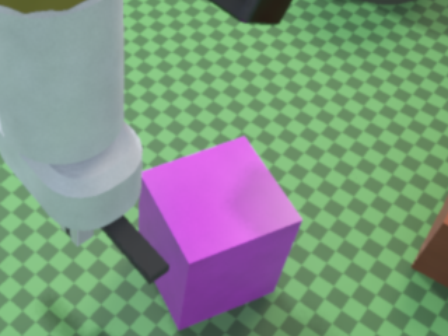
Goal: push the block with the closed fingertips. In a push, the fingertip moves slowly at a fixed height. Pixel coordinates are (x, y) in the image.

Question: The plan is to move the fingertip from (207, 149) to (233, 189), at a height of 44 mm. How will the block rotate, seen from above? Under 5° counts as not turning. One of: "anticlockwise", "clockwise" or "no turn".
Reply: clockwise
